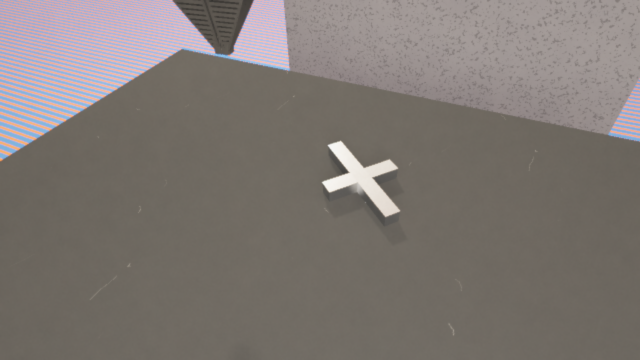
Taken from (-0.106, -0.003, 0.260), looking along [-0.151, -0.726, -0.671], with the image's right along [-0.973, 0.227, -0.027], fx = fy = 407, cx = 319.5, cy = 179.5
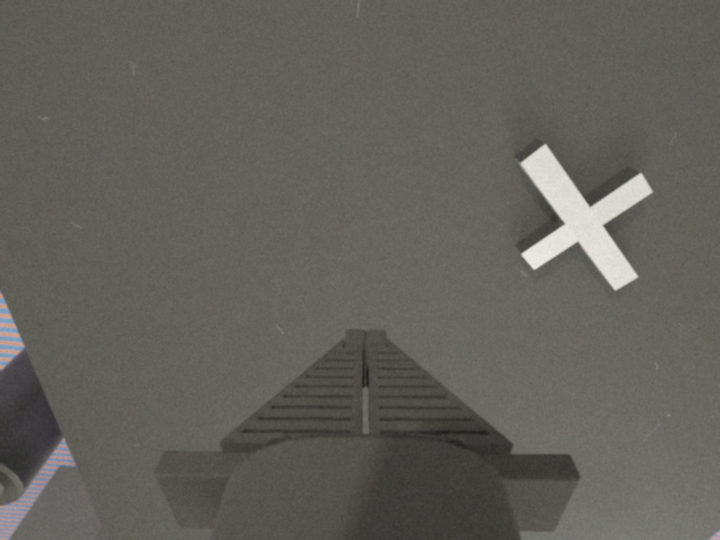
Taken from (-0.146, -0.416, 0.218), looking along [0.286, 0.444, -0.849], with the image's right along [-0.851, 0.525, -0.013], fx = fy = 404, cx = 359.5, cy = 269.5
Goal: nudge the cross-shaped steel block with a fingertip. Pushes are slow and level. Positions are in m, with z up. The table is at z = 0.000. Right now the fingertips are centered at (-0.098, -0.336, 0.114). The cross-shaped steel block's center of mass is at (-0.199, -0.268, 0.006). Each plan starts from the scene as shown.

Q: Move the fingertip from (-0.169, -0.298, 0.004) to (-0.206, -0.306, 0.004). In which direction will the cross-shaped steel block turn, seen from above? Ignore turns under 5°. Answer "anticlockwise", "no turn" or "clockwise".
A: clockwise

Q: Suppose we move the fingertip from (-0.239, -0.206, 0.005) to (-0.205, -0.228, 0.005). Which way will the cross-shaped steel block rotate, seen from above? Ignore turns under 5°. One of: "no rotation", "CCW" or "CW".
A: CW

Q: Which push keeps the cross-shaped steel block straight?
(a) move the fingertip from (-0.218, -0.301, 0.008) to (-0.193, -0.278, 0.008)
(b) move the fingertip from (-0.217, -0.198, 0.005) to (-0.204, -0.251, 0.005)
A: (b)

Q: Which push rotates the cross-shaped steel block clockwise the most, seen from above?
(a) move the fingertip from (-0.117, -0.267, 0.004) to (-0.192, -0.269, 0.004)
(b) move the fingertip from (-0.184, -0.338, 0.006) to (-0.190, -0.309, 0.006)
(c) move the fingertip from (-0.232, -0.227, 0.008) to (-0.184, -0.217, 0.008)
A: (c)

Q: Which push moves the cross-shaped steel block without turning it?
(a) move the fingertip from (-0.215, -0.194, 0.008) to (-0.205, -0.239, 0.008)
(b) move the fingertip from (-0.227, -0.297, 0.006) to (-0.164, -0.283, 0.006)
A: (a)

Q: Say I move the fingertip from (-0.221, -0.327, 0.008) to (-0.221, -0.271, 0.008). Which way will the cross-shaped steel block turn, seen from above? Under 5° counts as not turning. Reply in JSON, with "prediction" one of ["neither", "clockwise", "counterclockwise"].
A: {"prediction": "clockwise"}

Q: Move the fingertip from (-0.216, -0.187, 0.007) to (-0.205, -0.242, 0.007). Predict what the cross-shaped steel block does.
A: It slides along with almost no turn.

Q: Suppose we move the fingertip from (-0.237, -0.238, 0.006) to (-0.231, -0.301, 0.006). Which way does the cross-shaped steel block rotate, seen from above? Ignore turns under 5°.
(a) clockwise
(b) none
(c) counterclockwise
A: c
